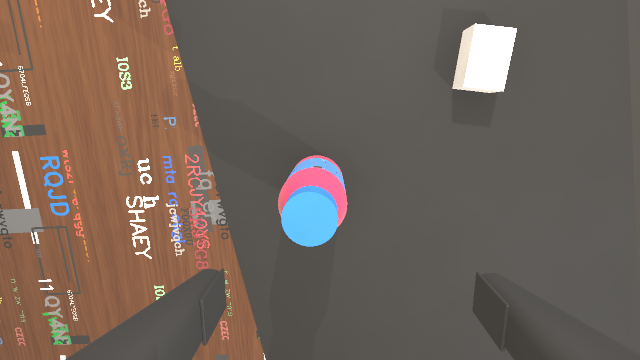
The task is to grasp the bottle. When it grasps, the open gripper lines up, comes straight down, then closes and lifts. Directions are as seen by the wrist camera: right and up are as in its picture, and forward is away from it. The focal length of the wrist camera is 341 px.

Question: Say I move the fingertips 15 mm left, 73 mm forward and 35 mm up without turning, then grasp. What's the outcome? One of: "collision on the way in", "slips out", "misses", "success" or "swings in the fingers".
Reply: slips out

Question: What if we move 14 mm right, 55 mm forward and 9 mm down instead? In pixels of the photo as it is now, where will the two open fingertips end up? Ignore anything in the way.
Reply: [285, 271] and [451, 273]
